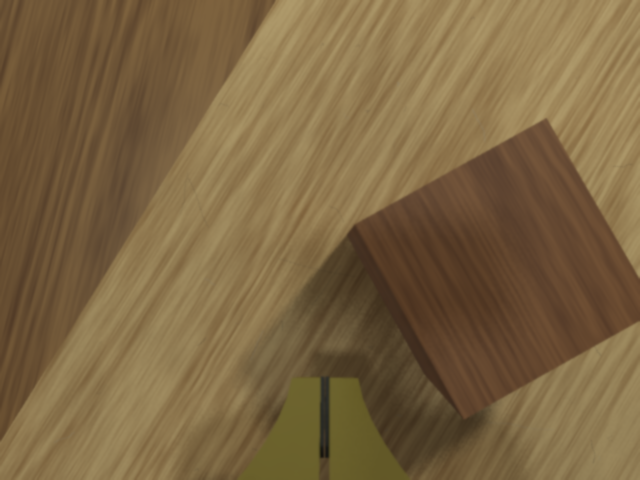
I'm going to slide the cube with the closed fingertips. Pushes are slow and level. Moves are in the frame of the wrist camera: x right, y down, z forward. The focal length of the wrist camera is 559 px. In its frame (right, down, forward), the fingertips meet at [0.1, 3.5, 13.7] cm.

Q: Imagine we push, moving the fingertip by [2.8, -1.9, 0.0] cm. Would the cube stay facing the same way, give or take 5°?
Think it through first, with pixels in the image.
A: The push goes from [324, 382] to [439, 305].
In the image, it goes mostly right.
The center of mass is at [475, 266]. Projected to the push's height, it's at [498, 266].
The push's line passes through the center of mass.
Pushing right, through the center of mass, slides it with almost no turn.
Answer: Yes
